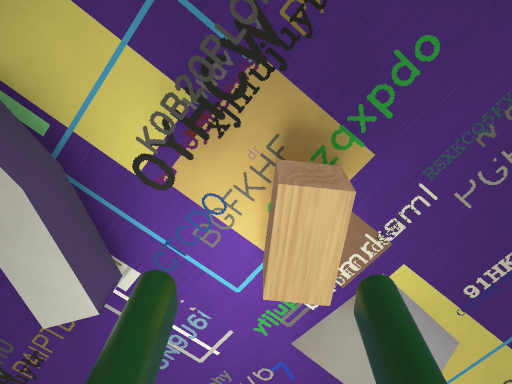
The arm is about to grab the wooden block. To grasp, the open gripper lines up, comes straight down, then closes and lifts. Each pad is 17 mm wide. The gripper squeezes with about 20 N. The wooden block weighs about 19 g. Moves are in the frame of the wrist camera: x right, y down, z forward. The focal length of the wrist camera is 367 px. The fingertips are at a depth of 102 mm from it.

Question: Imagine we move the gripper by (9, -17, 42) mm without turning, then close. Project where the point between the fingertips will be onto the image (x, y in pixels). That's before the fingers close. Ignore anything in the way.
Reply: (286, 220)

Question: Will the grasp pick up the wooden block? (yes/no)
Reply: yes

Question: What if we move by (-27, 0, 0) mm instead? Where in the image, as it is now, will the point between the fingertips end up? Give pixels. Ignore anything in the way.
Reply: (167, 295)

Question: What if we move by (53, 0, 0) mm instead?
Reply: (455, 295)
